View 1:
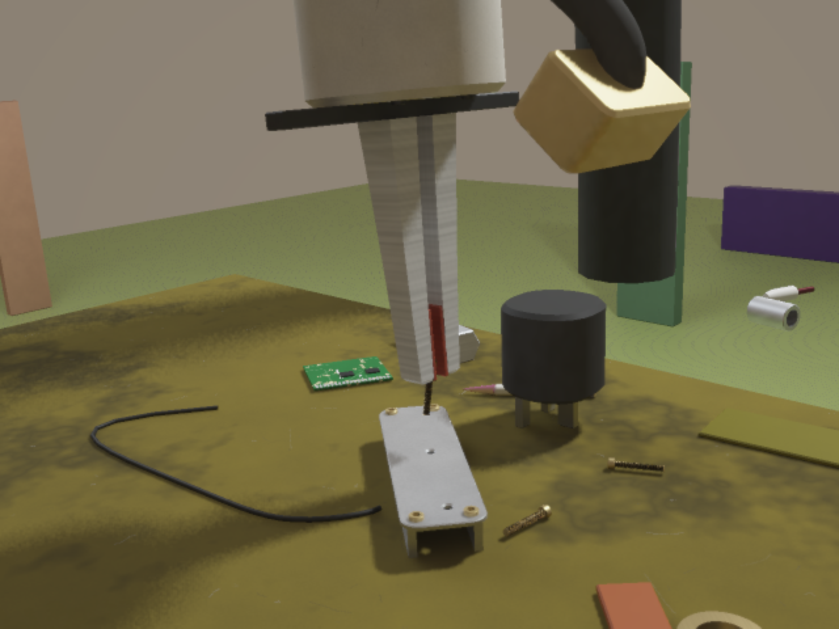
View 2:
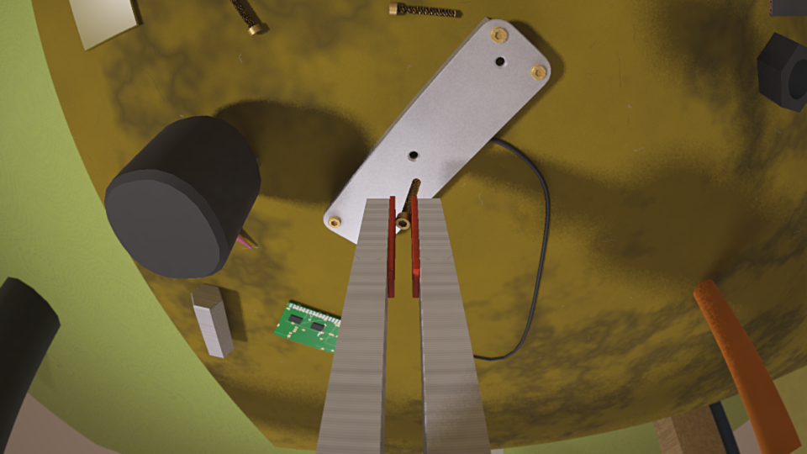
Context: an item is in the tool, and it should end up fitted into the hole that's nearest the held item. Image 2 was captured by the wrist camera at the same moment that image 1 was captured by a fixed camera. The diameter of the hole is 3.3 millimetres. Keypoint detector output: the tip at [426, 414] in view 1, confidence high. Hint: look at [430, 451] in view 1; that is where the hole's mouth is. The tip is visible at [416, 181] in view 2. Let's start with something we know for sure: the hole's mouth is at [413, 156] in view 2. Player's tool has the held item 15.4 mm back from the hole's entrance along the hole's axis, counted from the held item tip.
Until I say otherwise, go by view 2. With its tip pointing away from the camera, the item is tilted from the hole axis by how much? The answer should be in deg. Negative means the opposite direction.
0
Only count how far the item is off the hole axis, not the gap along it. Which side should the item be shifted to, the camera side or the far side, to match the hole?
The camera side, 1.0 mm.
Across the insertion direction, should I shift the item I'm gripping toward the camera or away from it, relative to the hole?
I should shift it toward the camera.
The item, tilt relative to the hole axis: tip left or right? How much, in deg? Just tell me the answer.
12° right
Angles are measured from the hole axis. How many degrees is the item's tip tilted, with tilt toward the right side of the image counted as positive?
12°
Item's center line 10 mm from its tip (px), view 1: [428, 389]
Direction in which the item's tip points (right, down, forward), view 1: [-0.09, 0.99, 0.12]
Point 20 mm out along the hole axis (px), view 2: [415, 187]
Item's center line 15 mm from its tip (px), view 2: [407, 209]
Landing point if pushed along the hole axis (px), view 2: [415, 158]
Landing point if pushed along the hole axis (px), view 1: [427, 451]
